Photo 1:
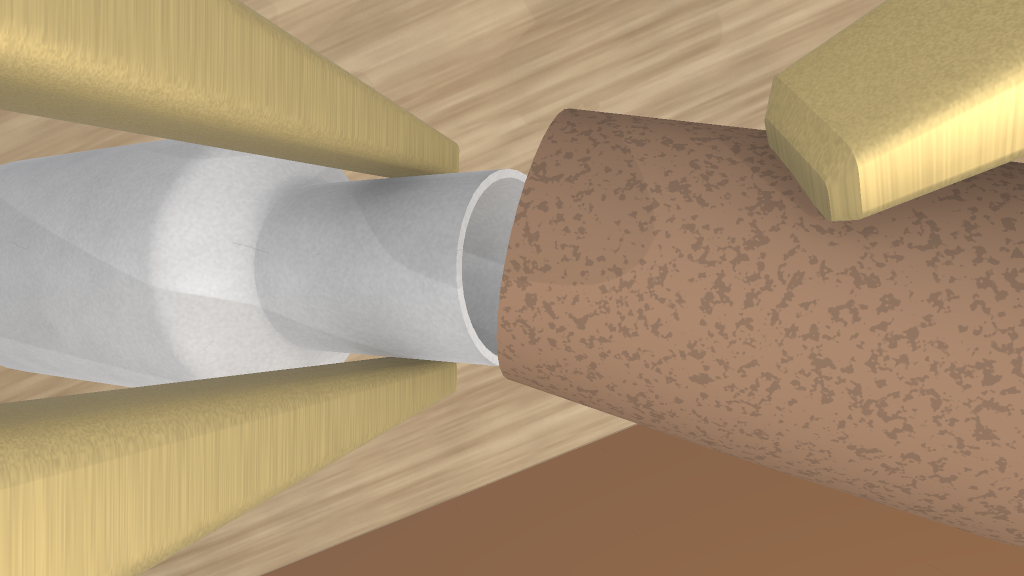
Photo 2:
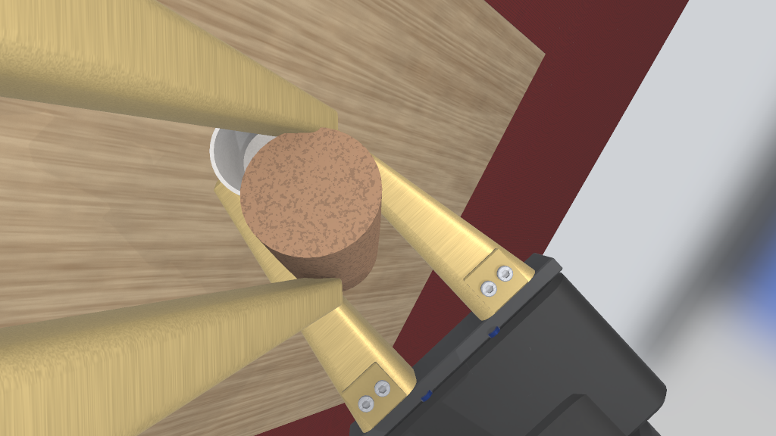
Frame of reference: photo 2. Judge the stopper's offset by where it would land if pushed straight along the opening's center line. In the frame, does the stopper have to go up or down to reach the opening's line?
It has to go up in the frame.

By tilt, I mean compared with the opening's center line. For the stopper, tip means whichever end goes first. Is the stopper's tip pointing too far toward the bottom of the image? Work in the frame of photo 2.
Yes

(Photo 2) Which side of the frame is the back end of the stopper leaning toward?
Left

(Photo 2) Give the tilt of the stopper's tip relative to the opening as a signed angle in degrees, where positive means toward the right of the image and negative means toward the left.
+2°

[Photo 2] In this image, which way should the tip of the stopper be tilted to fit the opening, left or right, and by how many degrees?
Left, 2 degrees

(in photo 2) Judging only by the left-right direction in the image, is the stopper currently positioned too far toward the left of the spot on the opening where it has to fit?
No

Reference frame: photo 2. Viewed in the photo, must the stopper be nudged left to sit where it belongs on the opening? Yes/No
Yes
